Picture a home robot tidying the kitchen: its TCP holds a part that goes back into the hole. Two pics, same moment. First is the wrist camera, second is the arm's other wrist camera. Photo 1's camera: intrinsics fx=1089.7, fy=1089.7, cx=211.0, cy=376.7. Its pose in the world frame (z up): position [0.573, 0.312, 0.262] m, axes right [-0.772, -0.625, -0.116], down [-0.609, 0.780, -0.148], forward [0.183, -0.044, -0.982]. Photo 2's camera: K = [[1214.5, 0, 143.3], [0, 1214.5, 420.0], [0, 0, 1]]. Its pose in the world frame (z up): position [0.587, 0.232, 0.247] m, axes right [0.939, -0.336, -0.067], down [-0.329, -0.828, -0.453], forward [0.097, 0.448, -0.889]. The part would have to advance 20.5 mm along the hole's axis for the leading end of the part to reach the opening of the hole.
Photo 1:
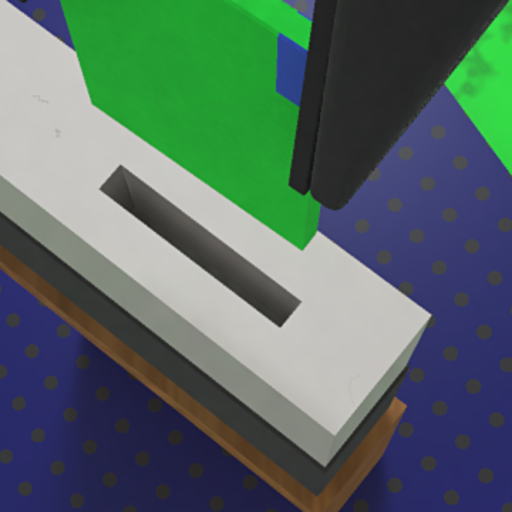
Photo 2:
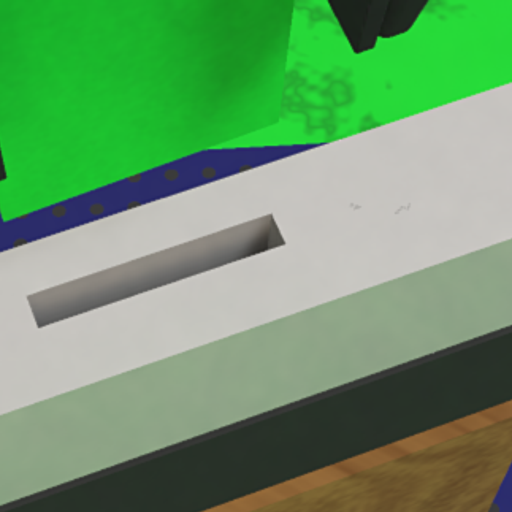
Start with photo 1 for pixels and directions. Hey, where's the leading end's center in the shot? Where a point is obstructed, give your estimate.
x=202, y=168
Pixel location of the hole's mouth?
x=198, y=244
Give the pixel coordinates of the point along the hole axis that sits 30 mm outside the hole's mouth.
x=173, y=120
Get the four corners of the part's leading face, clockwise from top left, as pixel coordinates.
x=106, y=88, x=316, y=234, x=302, y=252, x=92, y=105
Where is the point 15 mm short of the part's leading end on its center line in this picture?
x=192, y=85
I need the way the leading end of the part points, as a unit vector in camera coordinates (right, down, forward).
[0.04, 0.24, 0.97]
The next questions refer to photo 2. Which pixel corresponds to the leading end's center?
x=138, y=162
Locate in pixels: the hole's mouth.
x=156, y=269
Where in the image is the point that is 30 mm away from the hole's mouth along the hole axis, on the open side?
x=146, y=73
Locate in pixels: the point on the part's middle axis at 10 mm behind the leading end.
x=134, y=88
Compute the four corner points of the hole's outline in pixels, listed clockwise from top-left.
x=26, y=295, x=271, y=213, x=286, y=244, x=38, y=328
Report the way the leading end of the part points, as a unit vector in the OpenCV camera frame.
[0.03, 0.35, 0.94]
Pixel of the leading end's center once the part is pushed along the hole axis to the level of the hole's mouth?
x=146, y=283
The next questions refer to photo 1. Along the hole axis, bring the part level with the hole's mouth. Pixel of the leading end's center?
x=214, y=245
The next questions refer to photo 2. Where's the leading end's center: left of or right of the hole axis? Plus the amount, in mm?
1.0 mm left
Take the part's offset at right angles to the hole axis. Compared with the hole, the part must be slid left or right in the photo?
Right
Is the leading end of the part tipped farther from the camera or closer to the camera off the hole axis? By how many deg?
1 degree farther
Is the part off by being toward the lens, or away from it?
Toward the lens, 1.4 mm.
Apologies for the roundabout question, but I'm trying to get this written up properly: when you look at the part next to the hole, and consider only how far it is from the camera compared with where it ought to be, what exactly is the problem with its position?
It's too close to the camera
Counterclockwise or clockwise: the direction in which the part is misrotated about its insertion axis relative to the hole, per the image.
counterclockwise
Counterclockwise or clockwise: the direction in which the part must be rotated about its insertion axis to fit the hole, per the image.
clockwise
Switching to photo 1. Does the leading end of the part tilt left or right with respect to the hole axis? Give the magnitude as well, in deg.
1 degree left
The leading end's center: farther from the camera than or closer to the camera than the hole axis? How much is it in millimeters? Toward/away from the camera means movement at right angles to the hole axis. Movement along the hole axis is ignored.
0.4 mm closer
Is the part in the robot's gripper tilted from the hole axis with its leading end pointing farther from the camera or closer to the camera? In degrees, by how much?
1 degree closer
